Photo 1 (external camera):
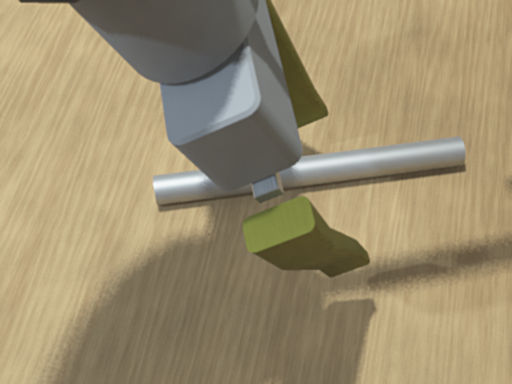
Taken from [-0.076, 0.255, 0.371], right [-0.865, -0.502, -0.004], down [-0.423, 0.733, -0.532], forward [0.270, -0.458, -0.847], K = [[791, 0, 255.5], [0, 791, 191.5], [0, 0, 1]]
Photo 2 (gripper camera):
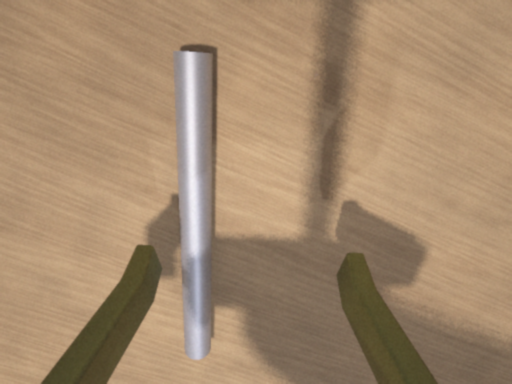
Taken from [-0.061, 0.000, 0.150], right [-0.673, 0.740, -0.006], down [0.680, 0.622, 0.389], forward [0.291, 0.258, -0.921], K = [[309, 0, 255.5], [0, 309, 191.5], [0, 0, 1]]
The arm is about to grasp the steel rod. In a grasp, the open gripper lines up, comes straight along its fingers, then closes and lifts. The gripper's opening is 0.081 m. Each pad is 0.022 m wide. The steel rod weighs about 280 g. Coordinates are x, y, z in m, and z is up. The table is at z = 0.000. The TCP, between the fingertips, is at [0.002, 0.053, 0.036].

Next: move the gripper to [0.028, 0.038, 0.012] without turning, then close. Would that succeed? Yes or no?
Yes

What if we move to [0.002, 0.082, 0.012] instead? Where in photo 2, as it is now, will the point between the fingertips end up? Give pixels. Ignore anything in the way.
[291, 266]

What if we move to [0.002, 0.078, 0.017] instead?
[286, 267]

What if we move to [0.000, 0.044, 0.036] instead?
[238, 247]

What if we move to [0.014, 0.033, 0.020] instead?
[203, 235]

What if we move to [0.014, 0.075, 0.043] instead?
[267, 314]

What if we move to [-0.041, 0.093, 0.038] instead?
[385, 256]
